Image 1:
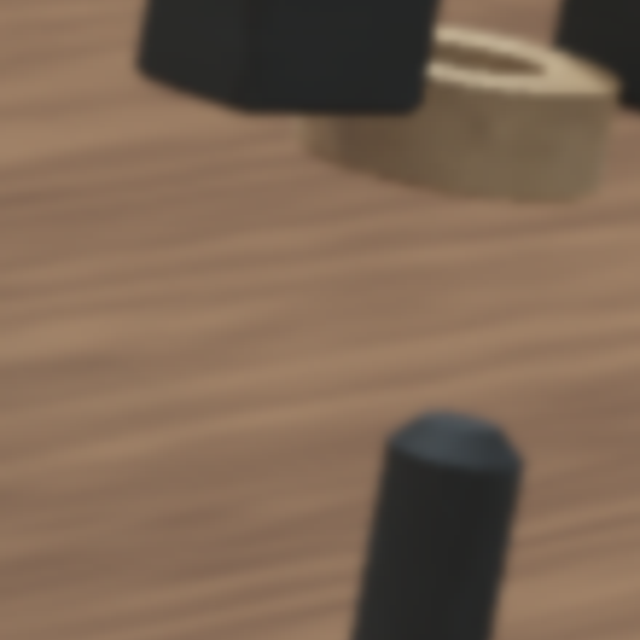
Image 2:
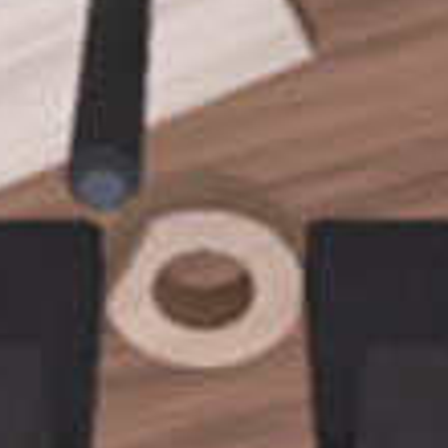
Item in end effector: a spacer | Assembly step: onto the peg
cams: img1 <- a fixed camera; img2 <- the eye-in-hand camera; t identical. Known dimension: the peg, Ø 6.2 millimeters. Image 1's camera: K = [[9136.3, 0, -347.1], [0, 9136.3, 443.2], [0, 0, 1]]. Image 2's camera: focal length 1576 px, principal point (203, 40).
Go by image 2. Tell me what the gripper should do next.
Shift the spacer 0.76 cm left and 0.44 cm to the far side. Then slide it straight on.
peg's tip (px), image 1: (461, 421)
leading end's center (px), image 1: (445, 166)
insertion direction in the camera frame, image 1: [-0.16, 0.96, 0.22]
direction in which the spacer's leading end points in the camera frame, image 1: [-0.16, 0.96, 0.22]
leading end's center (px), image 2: (203, 246)
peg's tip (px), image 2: (102, 189)
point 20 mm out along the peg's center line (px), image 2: (86, 363)
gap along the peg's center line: 1.24 cm
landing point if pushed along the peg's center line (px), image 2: (203, 146)
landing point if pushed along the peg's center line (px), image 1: (393, 448)

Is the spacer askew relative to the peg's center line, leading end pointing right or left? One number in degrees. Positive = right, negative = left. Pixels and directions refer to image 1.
0
